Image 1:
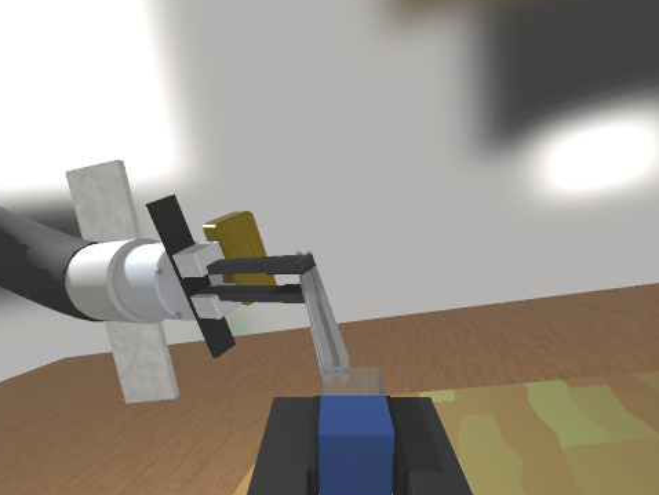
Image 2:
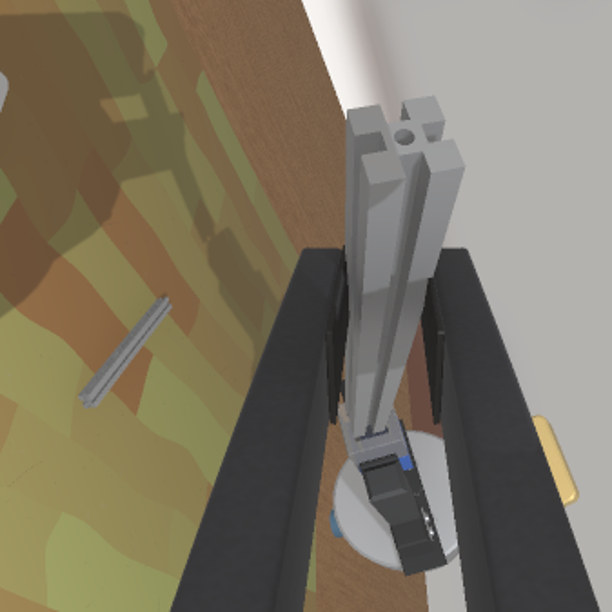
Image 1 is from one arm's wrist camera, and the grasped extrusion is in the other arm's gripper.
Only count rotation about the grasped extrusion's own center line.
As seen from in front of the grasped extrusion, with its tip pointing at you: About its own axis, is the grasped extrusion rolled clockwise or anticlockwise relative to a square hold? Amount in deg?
15° clockwise
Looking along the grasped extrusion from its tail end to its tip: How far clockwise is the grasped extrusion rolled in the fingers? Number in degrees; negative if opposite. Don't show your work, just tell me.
-15
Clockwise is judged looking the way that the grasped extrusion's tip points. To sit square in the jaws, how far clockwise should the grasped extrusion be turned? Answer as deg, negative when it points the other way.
15
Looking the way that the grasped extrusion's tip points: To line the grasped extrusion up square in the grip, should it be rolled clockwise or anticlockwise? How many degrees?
15° clockwise
